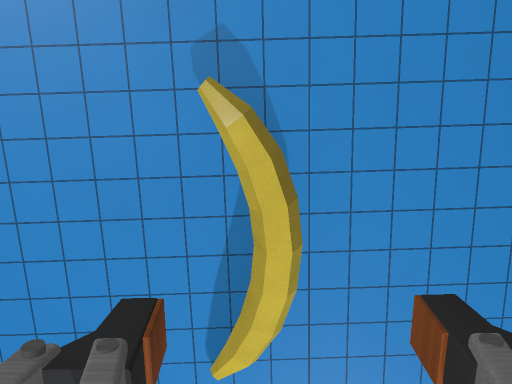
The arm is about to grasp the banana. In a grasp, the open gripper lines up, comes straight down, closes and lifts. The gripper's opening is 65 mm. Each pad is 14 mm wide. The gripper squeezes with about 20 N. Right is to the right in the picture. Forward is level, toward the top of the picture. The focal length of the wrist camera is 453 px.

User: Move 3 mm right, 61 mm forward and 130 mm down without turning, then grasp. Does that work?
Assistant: No.
